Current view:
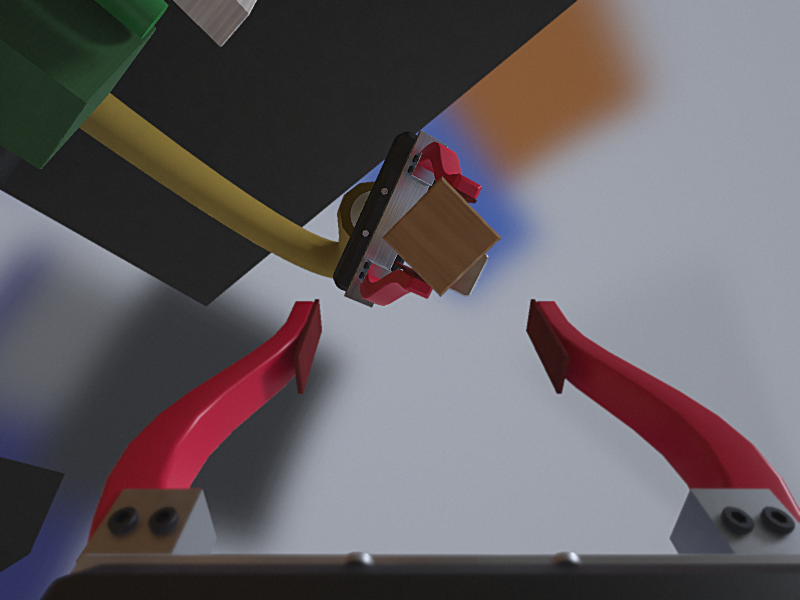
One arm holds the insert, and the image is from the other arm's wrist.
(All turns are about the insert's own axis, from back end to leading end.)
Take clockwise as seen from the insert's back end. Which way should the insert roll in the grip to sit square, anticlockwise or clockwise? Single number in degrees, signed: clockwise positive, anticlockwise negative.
20
